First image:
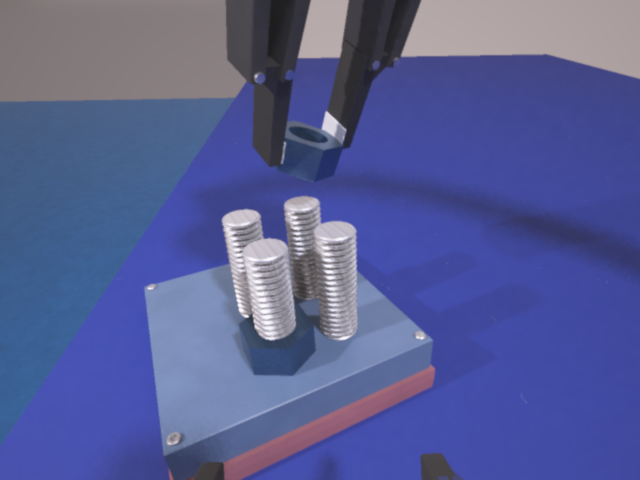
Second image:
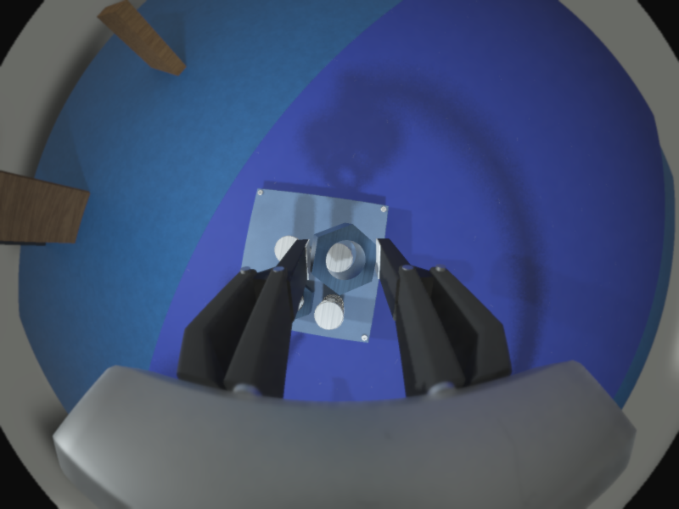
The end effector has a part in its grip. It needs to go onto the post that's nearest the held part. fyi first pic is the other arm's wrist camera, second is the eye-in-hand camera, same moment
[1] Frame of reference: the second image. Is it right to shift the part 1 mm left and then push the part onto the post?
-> No. Swing the part's back end 14° left and 14° up in the image, pivoting on its leading end. Then make that move, and slide it straight on.
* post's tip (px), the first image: (301, 202)
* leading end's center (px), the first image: (299, 165)
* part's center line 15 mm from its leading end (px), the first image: (306, 142)
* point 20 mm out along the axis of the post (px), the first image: (299, 173)
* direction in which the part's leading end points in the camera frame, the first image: [-0.28, 0.81, 0.51]
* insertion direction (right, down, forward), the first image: [0.06, 0.88, 0.47]
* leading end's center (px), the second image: (338, 254)
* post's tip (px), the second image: (338, 257)
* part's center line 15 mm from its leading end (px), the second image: (344, 258)
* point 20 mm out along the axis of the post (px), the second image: (337, 255)
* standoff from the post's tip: 25 mm
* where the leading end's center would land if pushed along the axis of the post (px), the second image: (339, 257)
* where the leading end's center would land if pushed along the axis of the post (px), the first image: (302, 202)
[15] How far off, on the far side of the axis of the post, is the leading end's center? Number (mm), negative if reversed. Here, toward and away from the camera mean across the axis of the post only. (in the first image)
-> 1
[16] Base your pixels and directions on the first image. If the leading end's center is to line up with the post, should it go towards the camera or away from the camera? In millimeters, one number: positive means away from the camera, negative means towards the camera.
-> -1
